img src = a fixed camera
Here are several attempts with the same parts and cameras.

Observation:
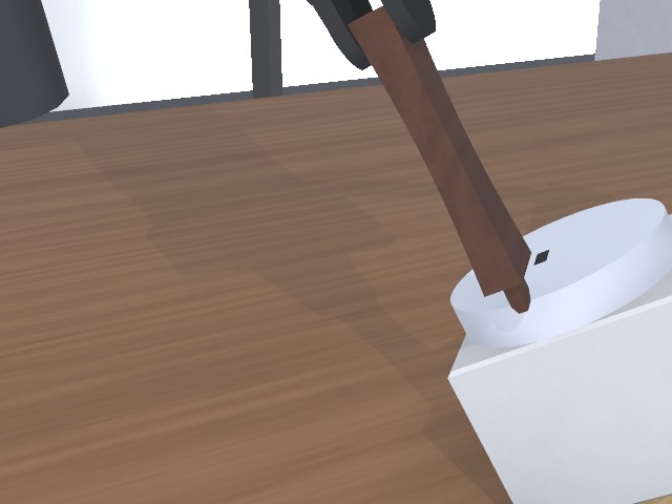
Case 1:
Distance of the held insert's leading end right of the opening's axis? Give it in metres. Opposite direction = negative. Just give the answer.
-0.009
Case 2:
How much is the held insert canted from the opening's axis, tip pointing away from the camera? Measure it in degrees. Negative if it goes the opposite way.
1.1
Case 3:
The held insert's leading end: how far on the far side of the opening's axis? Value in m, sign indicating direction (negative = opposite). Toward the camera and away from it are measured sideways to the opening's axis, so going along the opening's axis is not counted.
-0.032

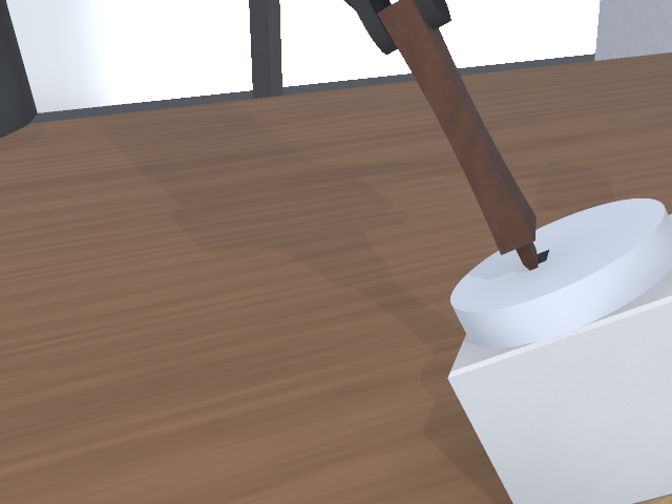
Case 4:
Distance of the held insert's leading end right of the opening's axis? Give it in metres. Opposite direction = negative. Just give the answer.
-0.003
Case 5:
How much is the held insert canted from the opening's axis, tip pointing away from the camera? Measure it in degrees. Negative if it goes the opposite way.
2.2
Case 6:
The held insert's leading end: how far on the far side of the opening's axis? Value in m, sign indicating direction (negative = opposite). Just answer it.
-0.004

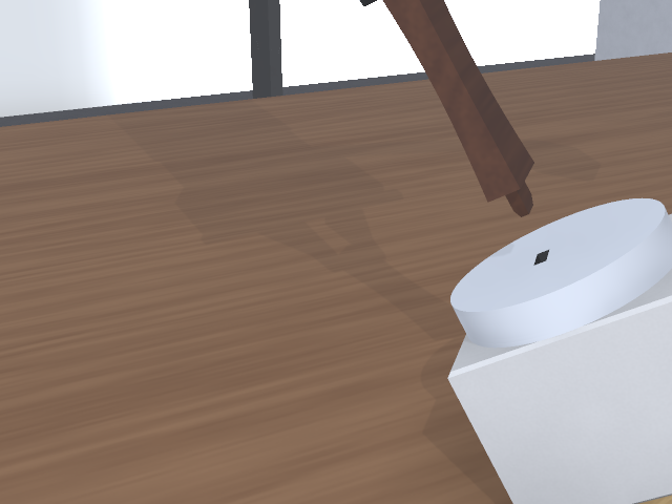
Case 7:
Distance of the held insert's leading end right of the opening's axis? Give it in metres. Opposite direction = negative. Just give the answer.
0.002
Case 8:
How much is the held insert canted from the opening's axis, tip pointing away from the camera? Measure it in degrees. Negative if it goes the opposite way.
2.7
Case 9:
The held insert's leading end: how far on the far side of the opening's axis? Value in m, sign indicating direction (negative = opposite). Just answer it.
-0.001

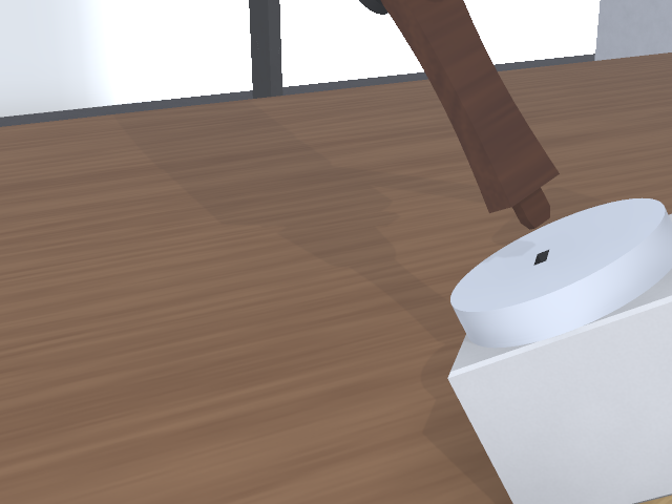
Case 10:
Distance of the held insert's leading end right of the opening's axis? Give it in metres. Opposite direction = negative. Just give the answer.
0.003
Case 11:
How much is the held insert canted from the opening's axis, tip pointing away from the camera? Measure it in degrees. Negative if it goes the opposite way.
-2.9
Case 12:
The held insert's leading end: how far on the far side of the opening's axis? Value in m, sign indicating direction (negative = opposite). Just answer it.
-0.002

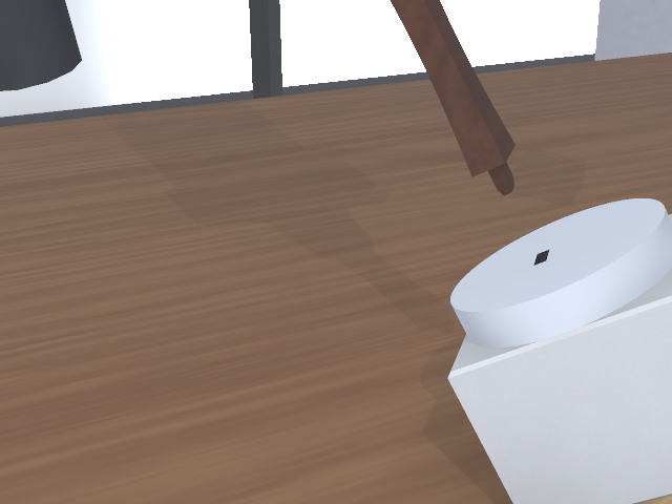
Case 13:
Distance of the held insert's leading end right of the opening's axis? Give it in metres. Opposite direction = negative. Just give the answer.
0.000
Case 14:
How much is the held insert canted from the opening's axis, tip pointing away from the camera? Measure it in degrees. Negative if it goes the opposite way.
0.0
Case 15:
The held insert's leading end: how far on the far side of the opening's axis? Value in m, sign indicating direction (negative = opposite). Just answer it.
0.000

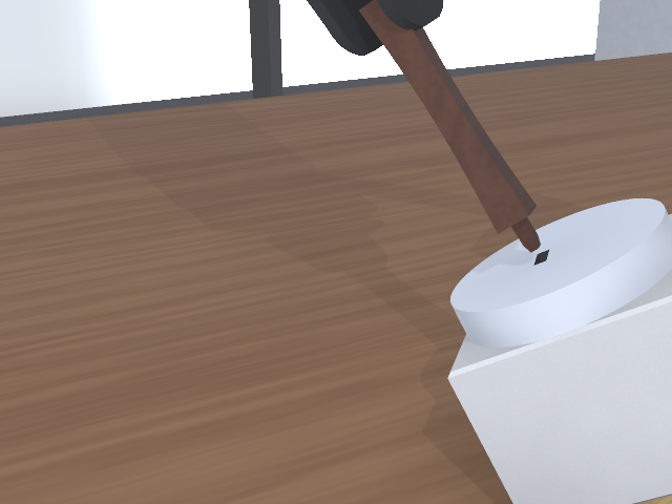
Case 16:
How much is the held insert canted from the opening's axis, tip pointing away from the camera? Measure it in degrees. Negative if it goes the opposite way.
-9.9
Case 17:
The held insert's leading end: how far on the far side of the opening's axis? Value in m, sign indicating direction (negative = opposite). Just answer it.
-0.003

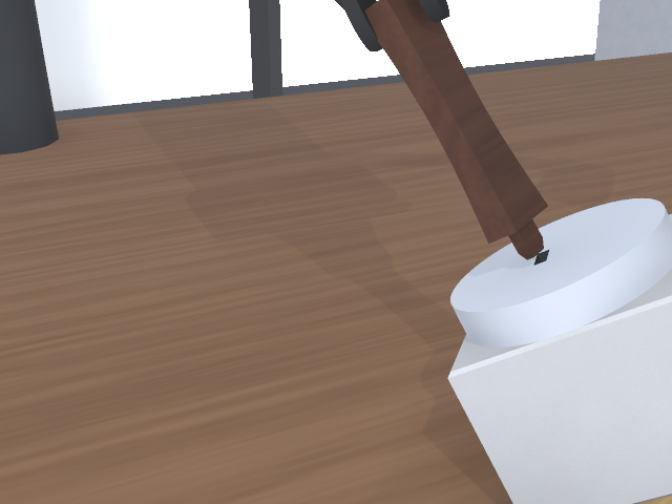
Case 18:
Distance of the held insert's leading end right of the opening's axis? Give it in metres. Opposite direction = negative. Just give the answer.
-0.001
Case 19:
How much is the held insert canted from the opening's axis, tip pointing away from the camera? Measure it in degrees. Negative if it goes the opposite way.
-6.7
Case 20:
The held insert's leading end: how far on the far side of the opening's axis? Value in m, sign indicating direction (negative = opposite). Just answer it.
-0.004

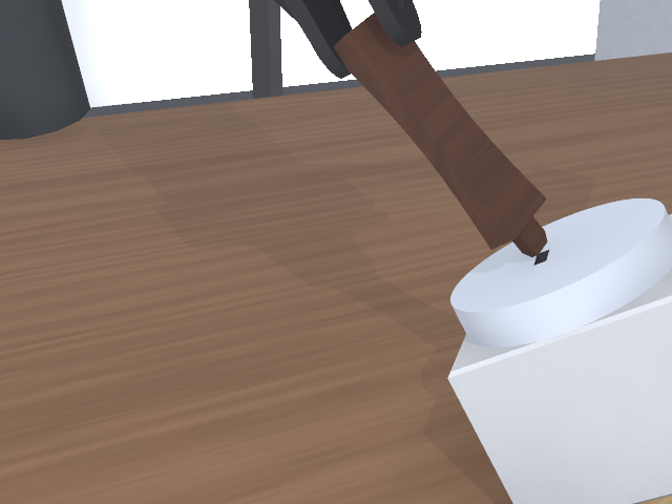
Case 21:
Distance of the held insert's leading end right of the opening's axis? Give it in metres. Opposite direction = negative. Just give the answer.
0.000
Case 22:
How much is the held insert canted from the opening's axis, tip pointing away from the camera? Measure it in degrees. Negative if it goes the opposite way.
-0.2
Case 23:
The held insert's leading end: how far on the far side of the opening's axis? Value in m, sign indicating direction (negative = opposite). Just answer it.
0.002
